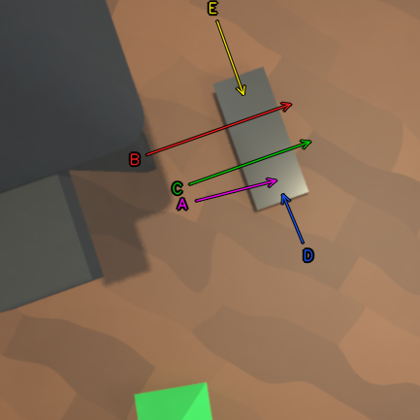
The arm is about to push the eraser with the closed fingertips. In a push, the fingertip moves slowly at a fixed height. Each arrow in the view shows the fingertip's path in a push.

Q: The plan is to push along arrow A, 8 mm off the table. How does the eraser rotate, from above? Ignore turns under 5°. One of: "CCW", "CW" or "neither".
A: CCW
